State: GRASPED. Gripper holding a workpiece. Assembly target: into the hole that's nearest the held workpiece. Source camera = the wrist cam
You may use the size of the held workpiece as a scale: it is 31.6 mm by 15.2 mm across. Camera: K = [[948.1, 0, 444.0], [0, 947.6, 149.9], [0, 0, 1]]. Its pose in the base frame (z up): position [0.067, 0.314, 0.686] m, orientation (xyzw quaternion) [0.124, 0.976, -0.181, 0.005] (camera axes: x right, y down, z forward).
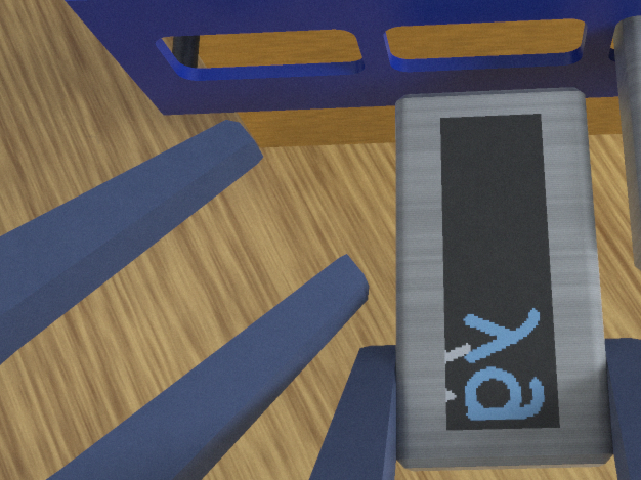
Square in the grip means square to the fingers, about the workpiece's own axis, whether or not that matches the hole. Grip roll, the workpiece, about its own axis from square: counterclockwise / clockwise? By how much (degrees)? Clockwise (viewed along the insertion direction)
0°
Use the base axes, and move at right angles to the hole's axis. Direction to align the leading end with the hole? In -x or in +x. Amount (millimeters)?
+x, 0.4 mm
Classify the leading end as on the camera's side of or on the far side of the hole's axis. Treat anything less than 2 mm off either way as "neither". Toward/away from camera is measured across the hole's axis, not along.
far side
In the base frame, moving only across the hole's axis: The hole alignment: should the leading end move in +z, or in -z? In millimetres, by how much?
+z, 5.0 mm
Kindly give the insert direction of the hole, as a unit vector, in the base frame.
[-0.22, -0.98, 0.00]
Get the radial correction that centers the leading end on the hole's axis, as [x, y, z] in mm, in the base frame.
[0.4, -0.1, 5.0]
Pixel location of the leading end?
(490, 105)
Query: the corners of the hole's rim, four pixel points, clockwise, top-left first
(381, 27), (589, 18), (580, 64), (392, 72)
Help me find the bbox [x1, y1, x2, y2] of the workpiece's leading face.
[402, 86, 577, 123]
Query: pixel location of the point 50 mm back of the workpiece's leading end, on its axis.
(502, 404)
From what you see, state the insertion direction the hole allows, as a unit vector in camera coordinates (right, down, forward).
[-0.02, -0.94, 0.35]
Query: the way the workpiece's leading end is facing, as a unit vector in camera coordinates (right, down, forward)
[-0.02, -0.94, 0.35]
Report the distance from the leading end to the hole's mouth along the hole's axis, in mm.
8.9 mm
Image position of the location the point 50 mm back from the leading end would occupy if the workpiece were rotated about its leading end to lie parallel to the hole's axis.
(502, 404)
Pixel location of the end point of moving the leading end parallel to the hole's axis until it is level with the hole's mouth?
(488, 59)
